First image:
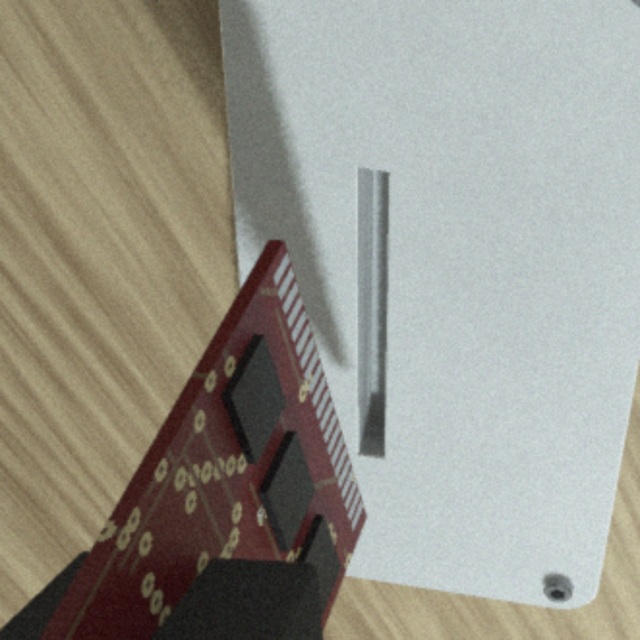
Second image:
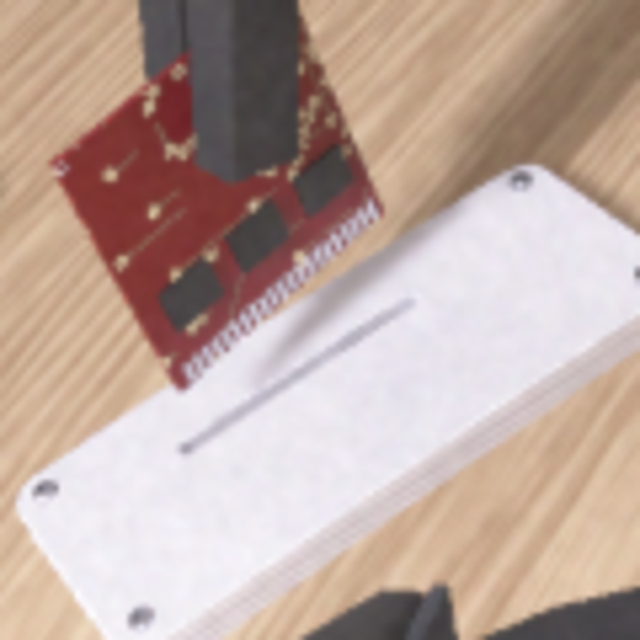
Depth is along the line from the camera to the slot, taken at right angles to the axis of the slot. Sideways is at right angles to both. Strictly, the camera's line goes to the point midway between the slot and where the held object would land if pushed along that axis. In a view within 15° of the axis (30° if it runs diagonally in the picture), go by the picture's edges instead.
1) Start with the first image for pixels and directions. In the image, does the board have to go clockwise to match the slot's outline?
Yes.
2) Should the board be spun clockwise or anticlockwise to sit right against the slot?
clockwise
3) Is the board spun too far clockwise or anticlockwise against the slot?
anticlockwise
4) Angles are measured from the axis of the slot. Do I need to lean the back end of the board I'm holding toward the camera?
Yes.
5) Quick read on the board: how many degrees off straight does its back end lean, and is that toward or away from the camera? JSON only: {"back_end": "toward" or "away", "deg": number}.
{"back_end": "away", "deg": 4}
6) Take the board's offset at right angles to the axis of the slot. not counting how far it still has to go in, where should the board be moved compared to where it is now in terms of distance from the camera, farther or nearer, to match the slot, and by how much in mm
farther, 1.7 mm
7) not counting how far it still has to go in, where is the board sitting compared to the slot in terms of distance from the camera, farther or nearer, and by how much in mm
nearer, 1.7 mm
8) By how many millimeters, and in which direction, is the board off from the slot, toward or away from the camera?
1.7 mm toward the camera
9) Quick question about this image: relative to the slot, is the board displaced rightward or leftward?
It's displaced leftward.
